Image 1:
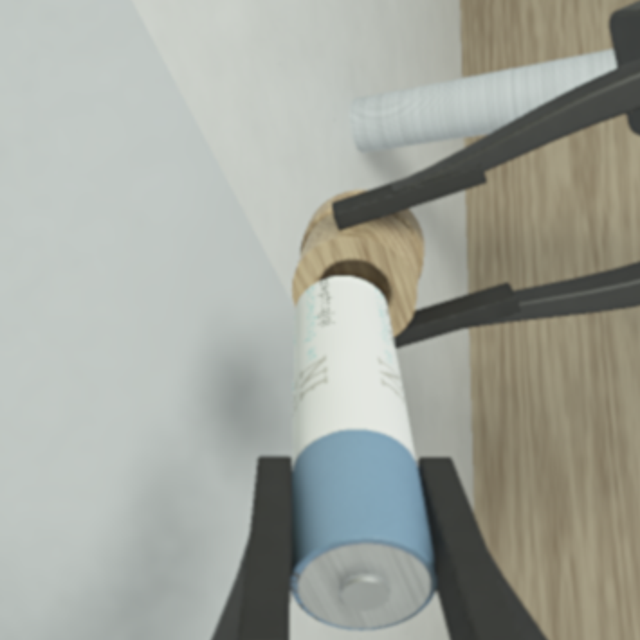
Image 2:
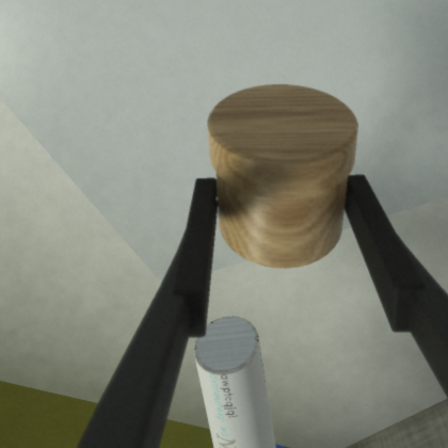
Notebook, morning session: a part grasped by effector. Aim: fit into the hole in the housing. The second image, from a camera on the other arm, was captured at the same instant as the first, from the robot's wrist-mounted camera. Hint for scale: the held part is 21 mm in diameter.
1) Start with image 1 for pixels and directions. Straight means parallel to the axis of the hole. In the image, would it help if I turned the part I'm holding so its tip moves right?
Yes
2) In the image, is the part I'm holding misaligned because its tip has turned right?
No
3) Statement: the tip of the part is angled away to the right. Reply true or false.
false
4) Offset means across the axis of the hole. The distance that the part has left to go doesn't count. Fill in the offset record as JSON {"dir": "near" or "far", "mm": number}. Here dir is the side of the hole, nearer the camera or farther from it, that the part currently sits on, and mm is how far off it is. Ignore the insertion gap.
{"dir": "near", "mm": 18.5}
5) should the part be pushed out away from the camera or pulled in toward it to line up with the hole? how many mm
pushed out away from the camera, 18.5 mm
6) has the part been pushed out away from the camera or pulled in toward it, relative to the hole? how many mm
pulled in toward the camera, 18.5 mm
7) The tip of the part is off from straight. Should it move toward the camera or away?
away
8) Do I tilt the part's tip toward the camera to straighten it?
No.
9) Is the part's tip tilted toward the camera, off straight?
Yes.
